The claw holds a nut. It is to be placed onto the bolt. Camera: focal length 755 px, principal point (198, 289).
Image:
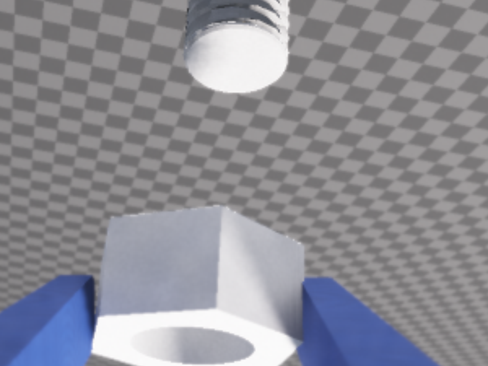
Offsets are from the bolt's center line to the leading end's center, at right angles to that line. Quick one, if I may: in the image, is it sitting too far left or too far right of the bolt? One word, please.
left
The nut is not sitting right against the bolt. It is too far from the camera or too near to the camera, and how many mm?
Too far from the camera, by 5 mm.
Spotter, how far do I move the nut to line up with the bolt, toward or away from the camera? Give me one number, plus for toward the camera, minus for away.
+5 mm
